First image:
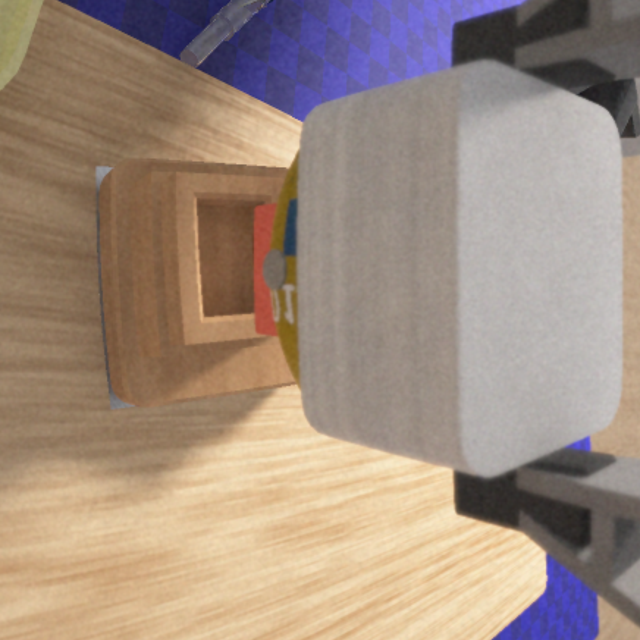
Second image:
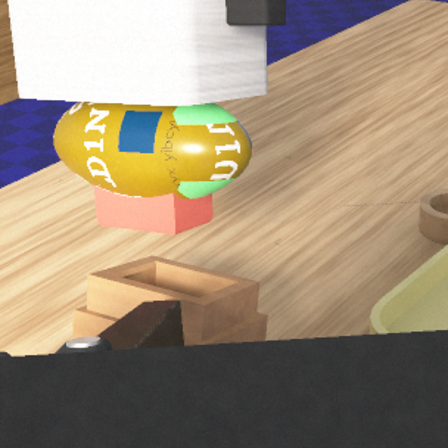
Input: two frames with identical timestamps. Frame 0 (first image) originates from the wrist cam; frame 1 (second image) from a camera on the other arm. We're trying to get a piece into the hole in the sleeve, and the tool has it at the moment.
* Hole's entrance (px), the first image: [236, 256]
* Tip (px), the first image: [286, 269]
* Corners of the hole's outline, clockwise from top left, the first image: [198, 197], [267, 199], [274, 311], [205, 317]
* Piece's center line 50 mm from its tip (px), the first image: [522, 268]
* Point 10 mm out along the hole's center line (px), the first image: [260, 249]
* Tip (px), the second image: [156, 223]
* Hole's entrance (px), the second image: [176, 278]
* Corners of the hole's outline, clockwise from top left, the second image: [117, 274], [156, 262], [233, 281], [198, 295]
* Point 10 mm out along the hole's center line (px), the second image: [178, 236]
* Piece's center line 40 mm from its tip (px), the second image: [142, 38]
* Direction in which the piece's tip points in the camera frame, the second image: [0.00, 0.95, 0.31]
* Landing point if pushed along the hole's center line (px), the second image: [153, 277]
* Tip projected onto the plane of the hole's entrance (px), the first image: [253, 276]
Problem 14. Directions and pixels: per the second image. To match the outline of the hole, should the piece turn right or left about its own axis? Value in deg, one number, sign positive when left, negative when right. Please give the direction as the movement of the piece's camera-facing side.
-1
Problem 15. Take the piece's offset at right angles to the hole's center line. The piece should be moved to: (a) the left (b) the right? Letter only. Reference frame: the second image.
b
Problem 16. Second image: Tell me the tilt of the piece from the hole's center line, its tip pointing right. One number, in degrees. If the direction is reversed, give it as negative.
7
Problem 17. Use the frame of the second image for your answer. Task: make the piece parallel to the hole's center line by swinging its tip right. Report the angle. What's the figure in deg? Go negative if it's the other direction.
-7
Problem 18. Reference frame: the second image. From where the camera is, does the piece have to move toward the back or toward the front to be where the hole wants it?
back
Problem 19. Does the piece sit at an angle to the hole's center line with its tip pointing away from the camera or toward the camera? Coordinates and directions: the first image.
Toward
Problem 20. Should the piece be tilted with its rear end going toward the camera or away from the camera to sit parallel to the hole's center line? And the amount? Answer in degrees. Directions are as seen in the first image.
Toward, 3 degrees
